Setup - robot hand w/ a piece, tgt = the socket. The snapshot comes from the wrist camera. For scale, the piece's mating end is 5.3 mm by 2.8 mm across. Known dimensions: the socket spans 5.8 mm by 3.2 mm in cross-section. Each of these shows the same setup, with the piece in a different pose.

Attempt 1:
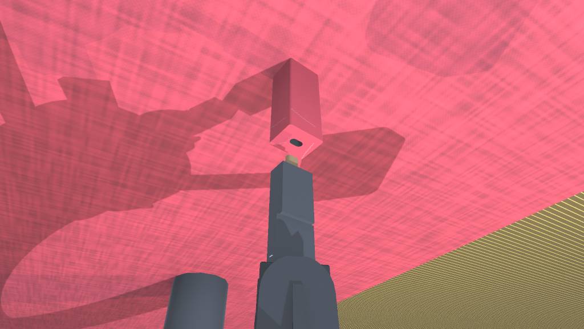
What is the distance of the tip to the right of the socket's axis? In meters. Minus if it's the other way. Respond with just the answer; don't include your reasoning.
-0.0018
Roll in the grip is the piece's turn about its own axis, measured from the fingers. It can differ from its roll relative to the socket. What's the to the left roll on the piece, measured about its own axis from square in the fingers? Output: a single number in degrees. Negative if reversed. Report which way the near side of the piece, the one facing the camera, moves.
-28
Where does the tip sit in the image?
(291, 158)
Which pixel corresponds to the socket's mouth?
(296, 142)
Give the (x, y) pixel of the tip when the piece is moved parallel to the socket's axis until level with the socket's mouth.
(291, 142)

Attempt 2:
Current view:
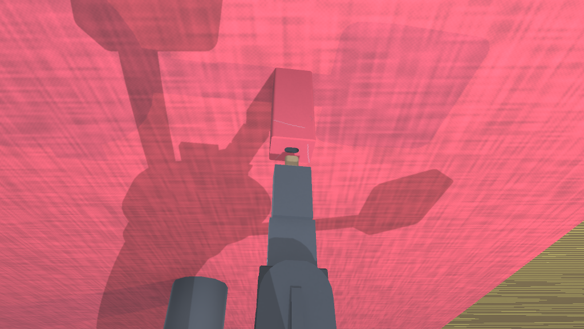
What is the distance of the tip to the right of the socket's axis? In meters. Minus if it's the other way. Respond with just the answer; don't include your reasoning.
0.0000
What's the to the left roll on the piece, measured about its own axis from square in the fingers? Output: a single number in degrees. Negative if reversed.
0
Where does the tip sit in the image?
(291, 157)
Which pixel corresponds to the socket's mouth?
(291, 150)
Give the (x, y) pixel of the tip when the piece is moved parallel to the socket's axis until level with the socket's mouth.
(291, 150)

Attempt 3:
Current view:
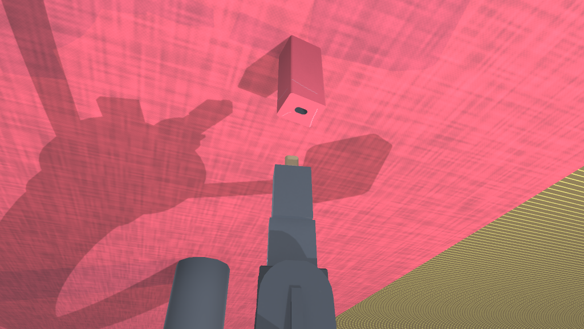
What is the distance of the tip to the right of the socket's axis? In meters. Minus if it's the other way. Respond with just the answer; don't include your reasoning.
-0.0040
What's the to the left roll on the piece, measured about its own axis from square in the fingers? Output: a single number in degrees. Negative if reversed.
0
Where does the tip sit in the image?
(291, 157)
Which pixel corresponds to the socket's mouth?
(301, 110)
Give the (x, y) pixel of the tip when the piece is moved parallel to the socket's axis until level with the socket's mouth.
(291, 112)

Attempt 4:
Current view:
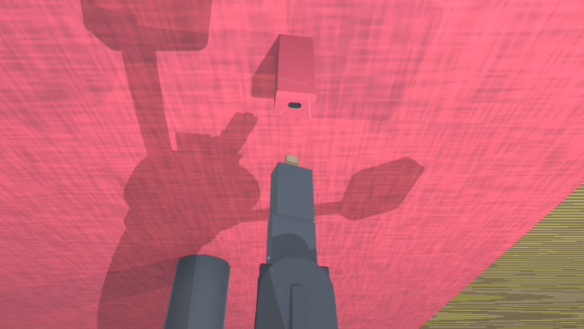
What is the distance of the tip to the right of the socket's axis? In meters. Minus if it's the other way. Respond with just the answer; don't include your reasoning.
-0.0014
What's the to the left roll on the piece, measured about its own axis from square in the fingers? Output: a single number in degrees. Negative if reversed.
-15
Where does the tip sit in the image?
(291, 157)
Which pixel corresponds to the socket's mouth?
(294, 105)
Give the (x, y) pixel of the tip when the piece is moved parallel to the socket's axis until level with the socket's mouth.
(291, 108)

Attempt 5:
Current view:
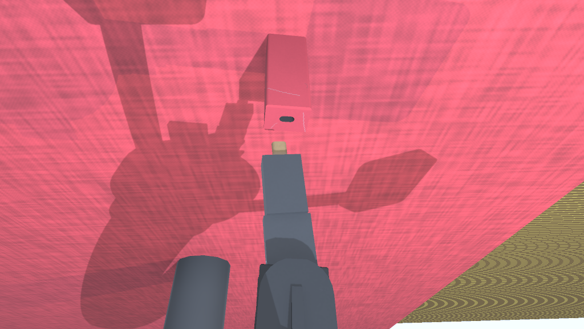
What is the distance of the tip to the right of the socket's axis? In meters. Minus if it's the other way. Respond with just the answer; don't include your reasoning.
-0.0032
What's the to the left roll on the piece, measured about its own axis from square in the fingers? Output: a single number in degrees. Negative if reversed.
+1
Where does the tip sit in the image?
(278, 143)
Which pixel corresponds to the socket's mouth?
(286, 119)
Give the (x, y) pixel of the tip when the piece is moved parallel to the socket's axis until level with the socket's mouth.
(278, 118)

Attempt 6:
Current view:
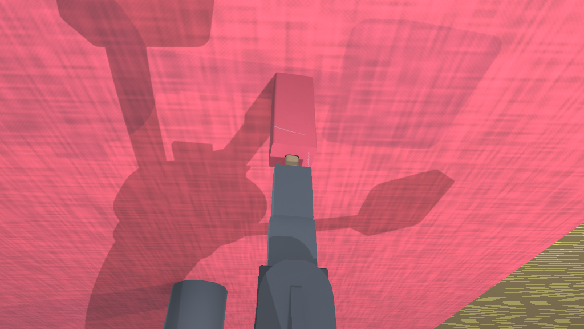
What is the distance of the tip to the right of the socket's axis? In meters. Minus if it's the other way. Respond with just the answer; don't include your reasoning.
-0.0001
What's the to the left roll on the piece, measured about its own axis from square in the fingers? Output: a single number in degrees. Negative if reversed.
-2
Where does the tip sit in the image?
(291, 157)
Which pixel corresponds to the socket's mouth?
(292, 157)
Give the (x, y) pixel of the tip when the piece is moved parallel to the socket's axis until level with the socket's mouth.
(291, 157)

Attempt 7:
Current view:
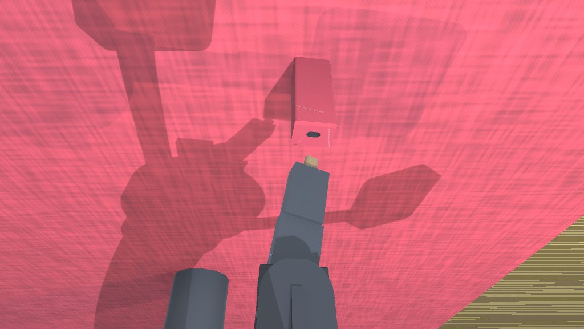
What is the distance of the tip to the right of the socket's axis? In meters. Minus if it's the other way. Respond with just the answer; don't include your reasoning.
-0.0012
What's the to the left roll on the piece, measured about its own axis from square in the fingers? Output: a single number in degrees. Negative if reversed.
-12
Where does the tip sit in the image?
(311, 158)
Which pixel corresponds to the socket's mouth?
(313, 134)
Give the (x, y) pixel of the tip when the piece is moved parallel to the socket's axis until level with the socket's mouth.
(310, 133)

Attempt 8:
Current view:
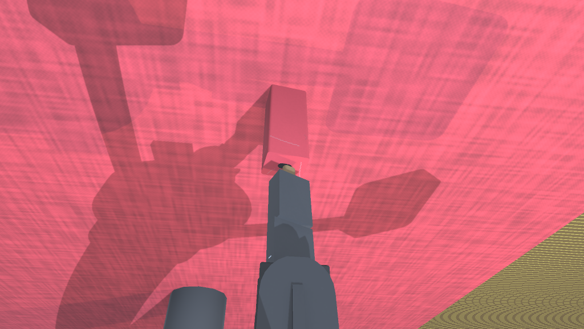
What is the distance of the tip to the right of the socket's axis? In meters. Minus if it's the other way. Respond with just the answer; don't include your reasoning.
+0.0016
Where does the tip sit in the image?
(288, 168)
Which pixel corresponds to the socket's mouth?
(284, 166)
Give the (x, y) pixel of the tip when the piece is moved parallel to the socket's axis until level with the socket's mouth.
(288, 165)
